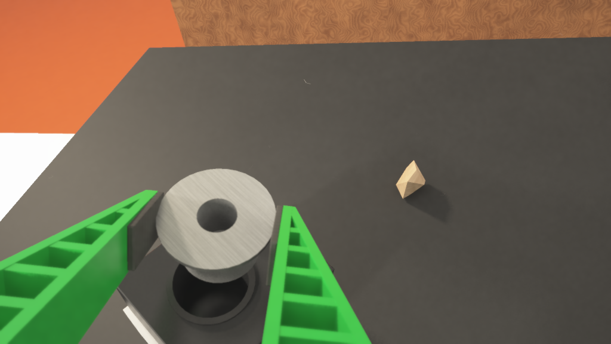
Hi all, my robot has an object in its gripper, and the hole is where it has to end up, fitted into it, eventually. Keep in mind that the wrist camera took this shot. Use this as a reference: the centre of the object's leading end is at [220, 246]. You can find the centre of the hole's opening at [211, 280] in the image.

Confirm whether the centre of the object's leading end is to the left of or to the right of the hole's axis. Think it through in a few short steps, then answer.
Leading end at [220, 246], hole at [211, 280]
Gap along the axis ≈ 15.7 mm
Pushed straight in, it lands at [223, 264]
Its miss has a component of 14.5 px to the right
Scale that way ≈ 2.64 px/mm
Offset = 14.5 / 2.64 = 5.5 mm
Answer: Right
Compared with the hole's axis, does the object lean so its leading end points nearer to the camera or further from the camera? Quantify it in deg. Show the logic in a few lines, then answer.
If it were straight, the object would be seen about 27° from end-on
It's seen about 29° from end-on
Its back end leans 29 - 27 = 2° further from the camera, so its leading end points nearer to the camera
Answer: 2° nearer
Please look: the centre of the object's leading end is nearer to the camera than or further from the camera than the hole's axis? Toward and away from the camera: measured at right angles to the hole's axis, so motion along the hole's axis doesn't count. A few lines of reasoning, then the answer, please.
Leading end at [220, 246], hole at [211, 280]
Gap along the axis ≈ 15.7 mm
Pushed straight in, it lands at [223, 264]
Its miss has a component of 13.3 px further from the camera
Scale that way ≈ 2.39 px/mm
Offset = 13.3 / 2.39 = 5.6 mm
Answer: Further
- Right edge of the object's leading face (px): [259, 238]
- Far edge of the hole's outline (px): [205, 246]
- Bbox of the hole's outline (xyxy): [172, 246, 249, 317]
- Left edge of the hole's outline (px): [172, 288]
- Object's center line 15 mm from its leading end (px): [218, 224]
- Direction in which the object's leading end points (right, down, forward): [-0.09, 0.61, 0.79]
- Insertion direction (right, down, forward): [-0.09, 0.59, 0.81]
